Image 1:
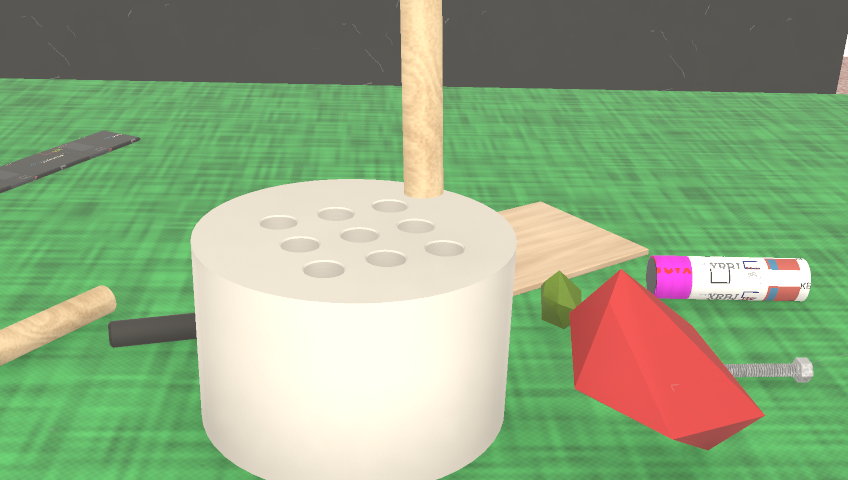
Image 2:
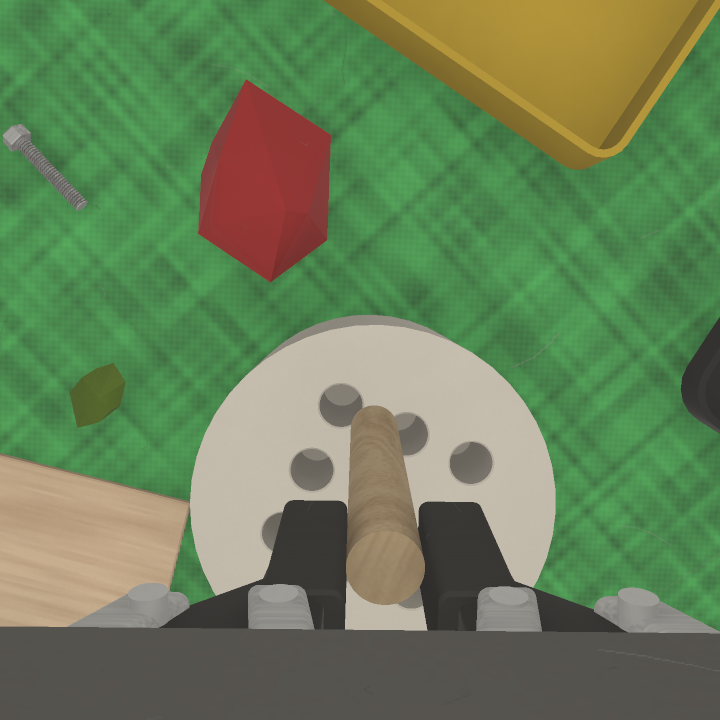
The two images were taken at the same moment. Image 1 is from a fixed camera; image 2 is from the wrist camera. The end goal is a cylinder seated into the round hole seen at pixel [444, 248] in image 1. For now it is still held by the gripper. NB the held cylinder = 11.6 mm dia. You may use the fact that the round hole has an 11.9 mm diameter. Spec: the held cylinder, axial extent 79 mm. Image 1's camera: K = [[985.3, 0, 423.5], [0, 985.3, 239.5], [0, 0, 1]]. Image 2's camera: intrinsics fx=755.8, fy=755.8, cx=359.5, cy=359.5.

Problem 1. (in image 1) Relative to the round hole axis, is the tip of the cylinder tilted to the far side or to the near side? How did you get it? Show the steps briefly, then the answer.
If it were straight, the cylinder would be seen about 70° from end-on
It's seen about 73° from end-on
Its back end leans 73 - 70 = 3° to the far side, so its tip points to the near side
Answer: near side
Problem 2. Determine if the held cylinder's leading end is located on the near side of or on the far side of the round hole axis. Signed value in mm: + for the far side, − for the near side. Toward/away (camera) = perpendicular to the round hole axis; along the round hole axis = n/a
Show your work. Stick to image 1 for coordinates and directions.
Tip at (423, 192), round hole at (444, 248)
Gap along the axis ≈ 19.7 mm
Pushed straight in, it lands at (421, 254)
Its miss has a component of 6.8 px to the near side
Scale that way ≈ 1.29 px/mm
Offset = 6.8 / 1.29 = 5.3 mm
Answer: -5.3
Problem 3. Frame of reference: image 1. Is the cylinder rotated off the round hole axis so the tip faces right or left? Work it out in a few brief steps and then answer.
Tip at (423, 192)
50 mm back along its center line: (421, 20)
If it were straight, that would be at (429, 21)
The difference has a component of 8.4 px left
At about 3.62 px/mm, that's 8.4 / 3.62 = 2.3 mm
Its back end leans asin(2.3 / 50) = 3° that way, so its tip points right
Answer: right
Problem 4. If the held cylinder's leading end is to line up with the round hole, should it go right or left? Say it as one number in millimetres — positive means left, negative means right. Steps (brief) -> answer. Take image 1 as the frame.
Tip at (423, 192), round hole at (444, 248)
Gap along the axis ≈ 19.7 mm
Pushed straight in, it lands at (421, 254)
Its miss has a component of 22.9 px left
Scale that way ≈ 3.28 px/mm
Offset = 22.9 / 3.28 = 7.0 mm
Answer: -7.0
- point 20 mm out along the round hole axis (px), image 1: (447, 186)
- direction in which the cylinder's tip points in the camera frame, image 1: [0.01, 0.94, 0.34]
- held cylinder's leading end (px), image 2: (374, 428)
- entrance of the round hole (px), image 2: (341, 405)
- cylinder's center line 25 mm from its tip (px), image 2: (376, 458)
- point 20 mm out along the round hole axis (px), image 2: (340, 419)
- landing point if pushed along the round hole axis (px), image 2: (371, 414)
